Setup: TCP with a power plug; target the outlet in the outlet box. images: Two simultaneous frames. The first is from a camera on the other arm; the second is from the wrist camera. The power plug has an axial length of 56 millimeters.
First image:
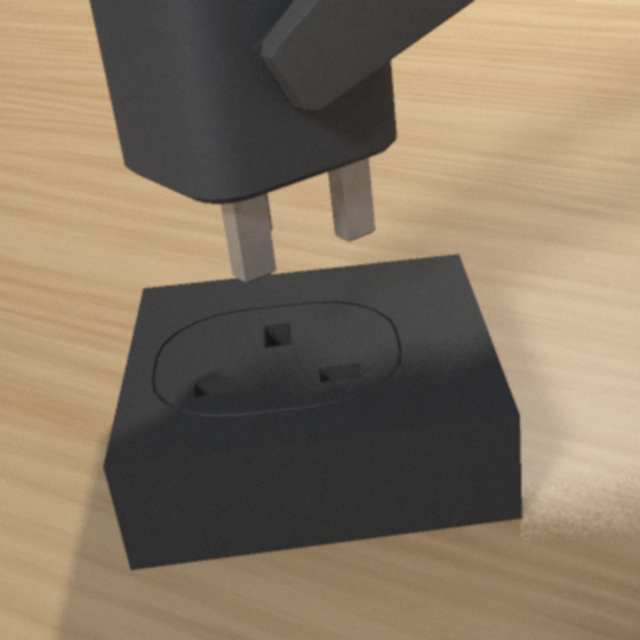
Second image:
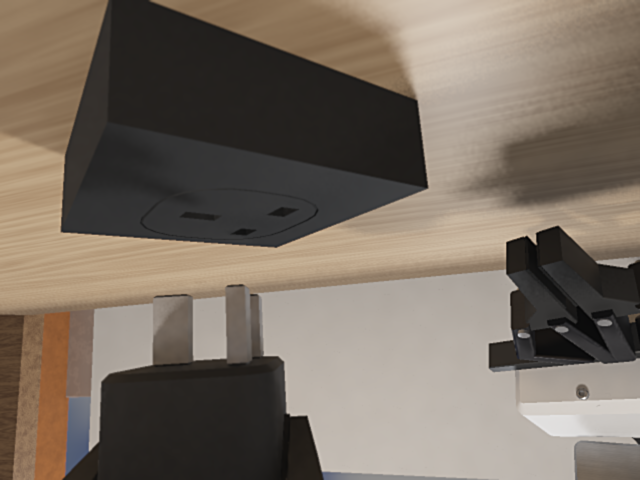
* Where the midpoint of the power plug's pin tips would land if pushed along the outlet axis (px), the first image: (289, 333)
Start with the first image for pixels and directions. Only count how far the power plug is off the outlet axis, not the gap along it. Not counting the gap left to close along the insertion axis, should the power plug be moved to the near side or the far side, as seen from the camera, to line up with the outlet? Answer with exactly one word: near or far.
near
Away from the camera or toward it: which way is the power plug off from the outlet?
away
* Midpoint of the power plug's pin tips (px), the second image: (205, 293)
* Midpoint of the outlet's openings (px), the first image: (277, 353)
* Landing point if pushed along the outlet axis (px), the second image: (204, 214)
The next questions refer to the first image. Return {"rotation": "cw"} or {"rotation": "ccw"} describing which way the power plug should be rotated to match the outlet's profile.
{"rotation": "cw"}
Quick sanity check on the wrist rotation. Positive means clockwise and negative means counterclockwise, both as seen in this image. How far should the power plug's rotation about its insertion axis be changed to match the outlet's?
35°
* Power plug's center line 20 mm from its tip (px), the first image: (260, 133)
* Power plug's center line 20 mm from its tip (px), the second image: (206, 382)
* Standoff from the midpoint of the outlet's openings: 19 mm
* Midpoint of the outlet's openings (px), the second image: (228, 219)
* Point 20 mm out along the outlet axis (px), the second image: (230, 297)
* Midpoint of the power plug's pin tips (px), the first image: (275, 240)
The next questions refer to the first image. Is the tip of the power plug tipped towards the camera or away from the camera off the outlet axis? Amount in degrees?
0°
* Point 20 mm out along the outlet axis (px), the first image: (262, 254)
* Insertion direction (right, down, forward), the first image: [0.05, 0.86, 0.51]
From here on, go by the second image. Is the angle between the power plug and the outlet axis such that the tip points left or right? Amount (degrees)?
0°
